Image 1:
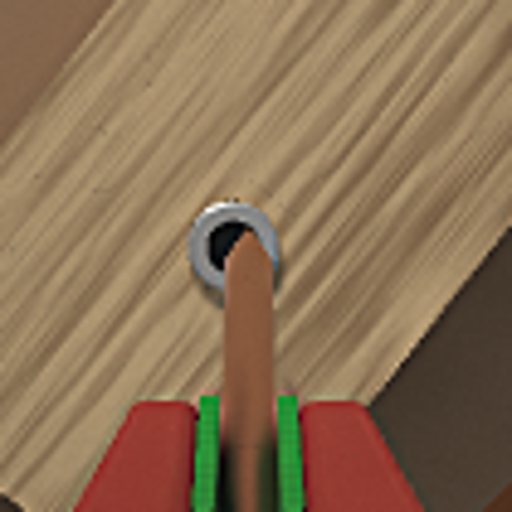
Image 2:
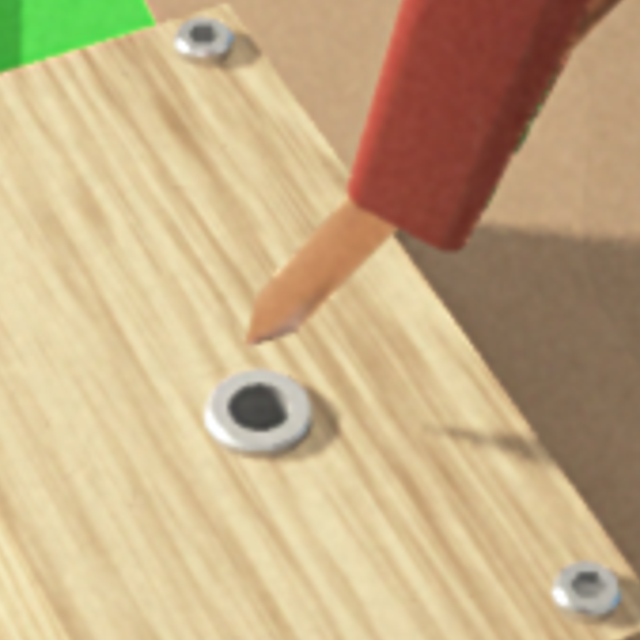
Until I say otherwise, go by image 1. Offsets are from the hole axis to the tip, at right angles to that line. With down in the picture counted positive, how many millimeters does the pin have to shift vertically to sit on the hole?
1.8 mm
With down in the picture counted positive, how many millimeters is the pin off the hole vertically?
-1.8 mm
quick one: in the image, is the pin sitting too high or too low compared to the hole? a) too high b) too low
a
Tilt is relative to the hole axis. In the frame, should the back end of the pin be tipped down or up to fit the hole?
up
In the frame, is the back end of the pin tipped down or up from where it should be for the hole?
down
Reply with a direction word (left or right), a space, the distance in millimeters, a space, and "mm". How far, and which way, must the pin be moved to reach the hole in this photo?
left 1.0 mm
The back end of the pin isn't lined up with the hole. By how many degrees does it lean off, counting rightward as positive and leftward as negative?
-4°
